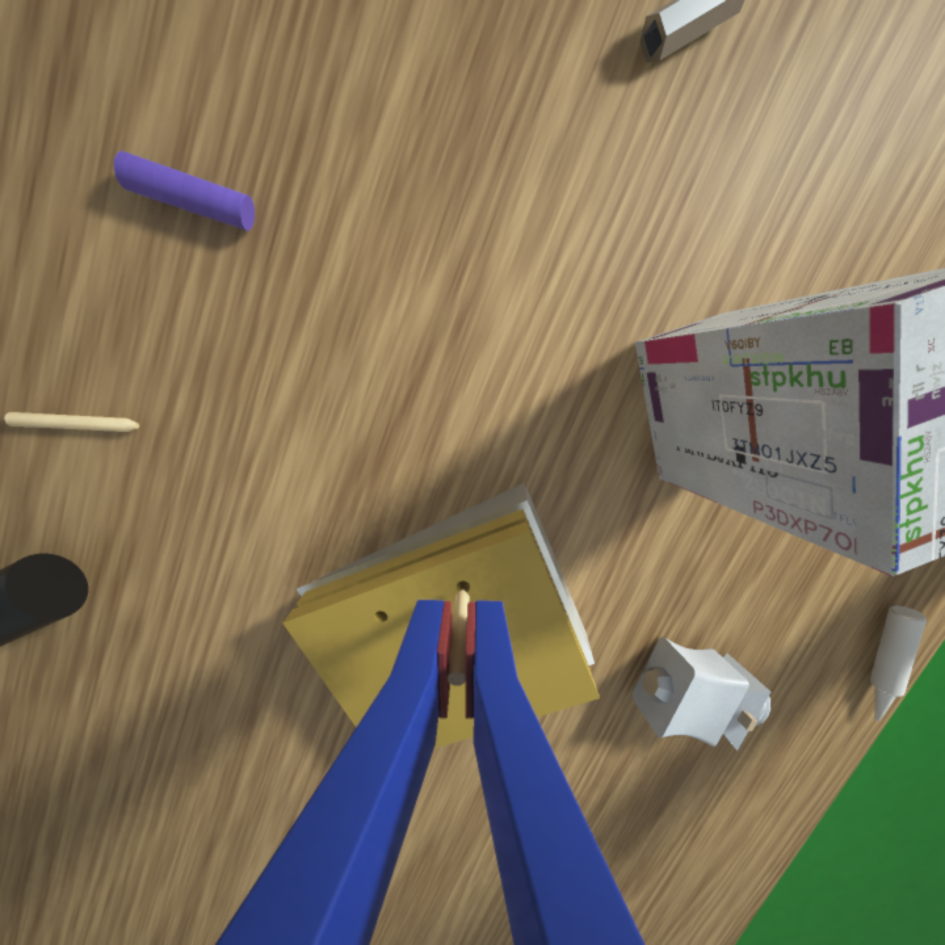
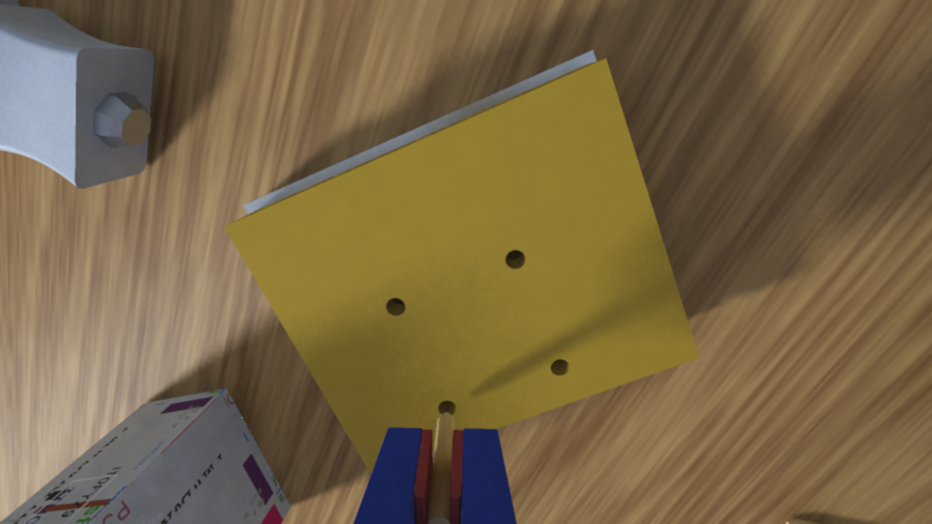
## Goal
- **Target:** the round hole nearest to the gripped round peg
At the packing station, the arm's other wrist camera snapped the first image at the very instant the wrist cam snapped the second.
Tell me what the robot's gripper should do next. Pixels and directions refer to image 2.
It's lined up and straight, so slide it straight in.
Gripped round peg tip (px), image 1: (462, 592)
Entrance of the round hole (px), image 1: (463, 586)
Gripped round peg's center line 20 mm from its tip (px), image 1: (459, 633)
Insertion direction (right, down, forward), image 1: [0.01, -0.31, 0.95]
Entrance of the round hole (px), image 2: (447, 408)
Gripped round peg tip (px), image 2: (446, 415)
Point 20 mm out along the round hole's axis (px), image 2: (443, 458)
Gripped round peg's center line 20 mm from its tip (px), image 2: (442, 467)
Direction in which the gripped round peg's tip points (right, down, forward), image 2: [0.01, -0.31, 0.95]
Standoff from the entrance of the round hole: 3.1 mm
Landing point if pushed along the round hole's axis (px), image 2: (447, 408)
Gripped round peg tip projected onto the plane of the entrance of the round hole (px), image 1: (463, 586)
